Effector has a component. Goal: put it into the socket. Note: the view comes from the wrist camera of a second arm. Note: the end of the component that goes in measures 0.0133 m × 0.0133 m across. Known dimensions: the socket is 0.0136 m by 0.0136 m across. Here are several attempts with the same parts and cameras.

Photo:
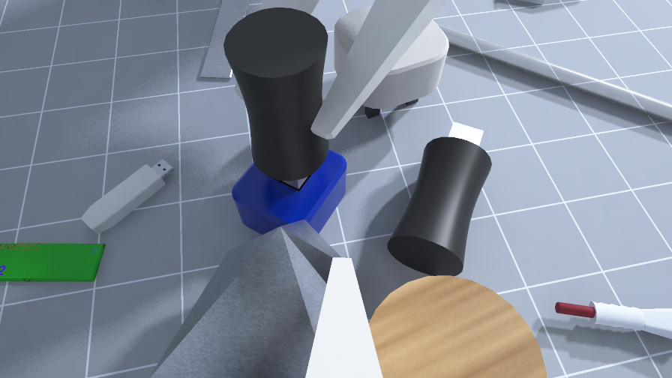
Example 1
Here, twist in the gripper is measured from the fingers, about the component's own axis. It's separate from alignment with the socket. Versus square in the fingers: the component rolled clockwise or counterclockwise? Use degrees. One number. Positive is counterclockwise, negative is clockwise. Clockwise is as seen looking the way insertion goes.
0
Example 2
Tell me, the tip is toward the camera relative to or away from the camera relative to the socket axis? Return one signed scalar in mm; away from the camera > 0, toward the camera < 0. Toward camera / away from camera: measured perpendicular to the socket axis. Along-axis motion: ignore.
0.0
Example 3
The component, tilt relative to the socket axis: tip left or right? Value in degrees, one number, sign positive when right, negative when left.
0

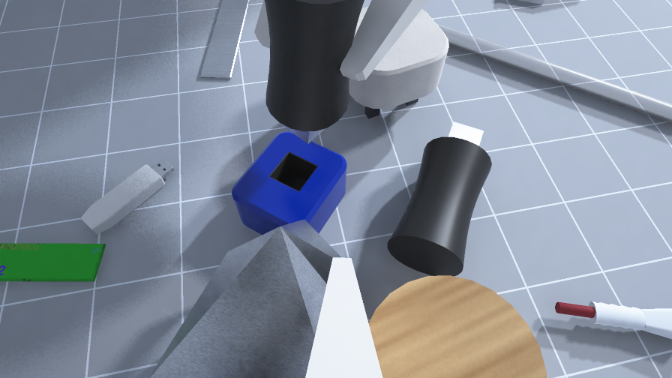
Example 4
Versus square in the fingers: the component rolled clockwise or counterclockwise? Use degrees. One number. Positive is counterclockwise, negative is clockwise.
-9
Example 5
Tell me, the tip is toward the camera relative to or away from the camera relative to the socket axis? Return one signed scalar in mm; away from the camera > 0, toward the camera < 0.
7.9
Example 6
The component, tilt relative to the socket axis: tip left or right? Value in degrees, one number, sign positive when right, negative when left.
-5

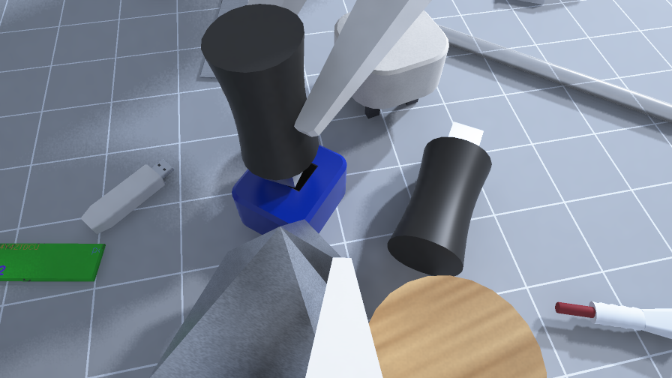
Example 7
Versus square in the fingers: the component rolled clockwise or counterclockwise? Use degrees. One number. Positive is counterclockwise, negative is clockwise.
12
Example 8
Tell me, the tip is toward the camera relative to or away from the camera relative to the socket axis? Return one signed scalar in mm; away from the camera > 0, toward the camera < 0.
-0.2
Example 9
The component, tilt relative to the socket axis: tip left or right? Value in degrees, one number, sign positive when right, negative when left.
3

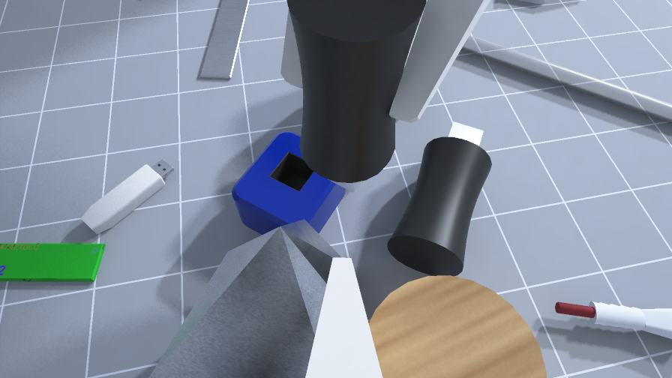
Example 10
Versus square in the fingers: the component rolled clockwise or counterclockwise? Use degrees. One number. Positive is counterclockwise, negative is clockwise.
-7
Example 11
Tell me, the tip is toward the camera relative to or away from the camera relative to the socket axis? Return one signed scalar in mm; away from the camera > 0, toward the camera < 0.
-19.1
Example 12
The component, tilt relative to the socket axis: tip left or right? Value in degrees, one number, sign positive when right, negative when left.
-1
